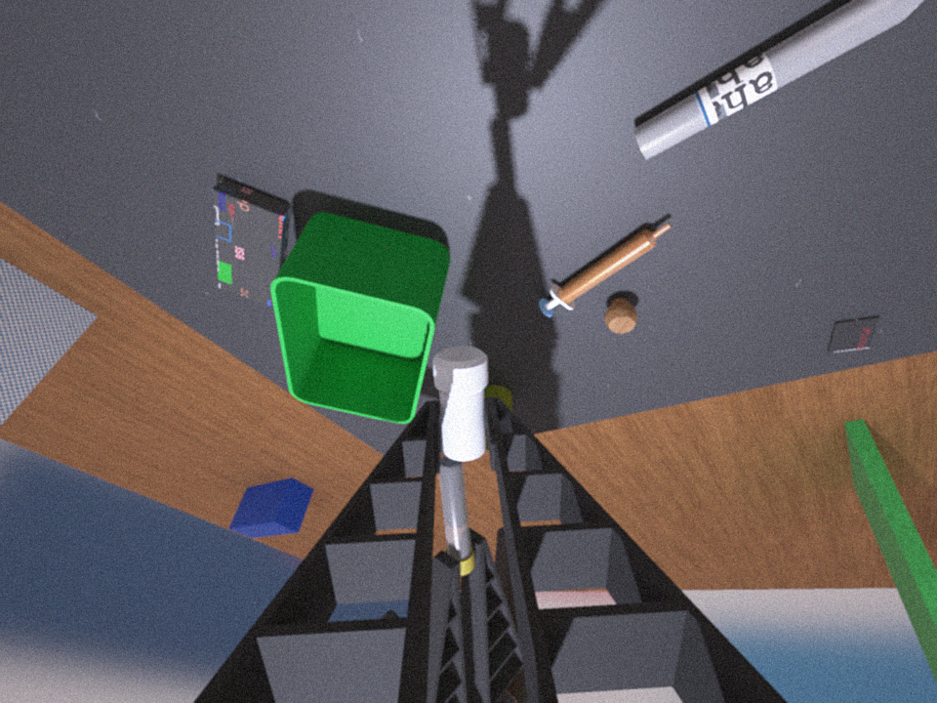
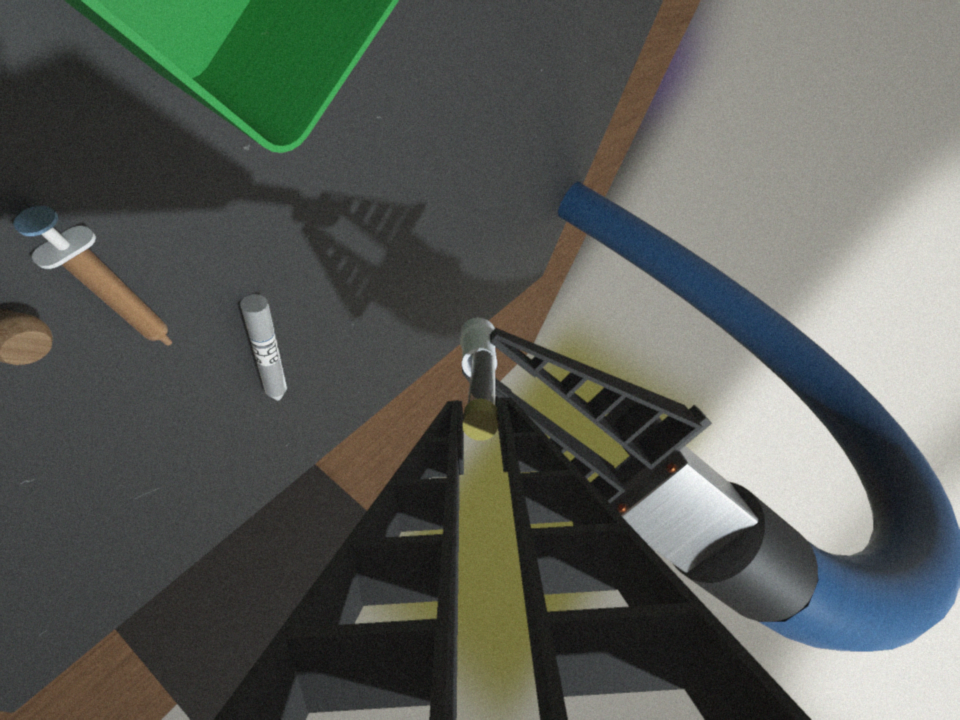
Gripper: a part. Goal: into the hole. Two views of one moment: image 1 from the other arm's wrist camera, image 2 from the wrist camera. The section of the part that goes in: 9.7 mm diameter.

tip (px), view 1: [449, 459]
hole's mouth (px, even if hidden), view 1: [464, 448]
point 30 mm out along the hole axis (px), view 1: [468, 514]
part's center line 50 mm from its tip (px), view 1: [460, 557]
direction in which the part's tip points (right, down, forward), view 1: [-0.07, -0.91, -0.40]
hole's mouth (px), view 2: [479, 363]
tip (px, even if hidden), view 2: [483, 357]
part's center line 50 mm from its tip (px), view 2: [480, 419]
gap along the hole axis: 6.3 mm
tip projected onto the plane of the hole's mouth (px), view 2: [483, 351]
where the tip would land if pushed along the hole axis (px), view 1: [449, 445]

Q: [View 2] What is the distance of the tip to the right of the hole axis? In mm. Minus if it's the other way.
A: +1.9

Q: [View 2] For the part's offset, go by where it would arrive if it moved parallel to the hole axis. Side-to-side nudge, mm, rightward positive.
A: -1.9 mm

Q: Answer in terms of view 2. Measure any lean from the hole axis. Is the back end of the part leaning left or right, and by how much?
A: Left, 3°

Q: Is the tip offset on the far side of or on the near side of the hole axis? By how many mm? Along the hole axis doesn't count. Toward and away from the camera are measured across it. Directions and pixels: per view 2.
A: near side, 6.0 mm

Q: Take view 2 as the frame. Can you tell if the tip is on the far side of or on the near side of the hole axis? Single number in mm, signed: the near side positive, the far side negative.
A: +6.0

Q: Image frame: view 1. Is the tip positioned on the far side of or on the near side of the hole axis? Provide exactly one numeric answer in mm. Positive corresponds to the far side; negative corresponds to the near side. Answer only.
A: +2.9
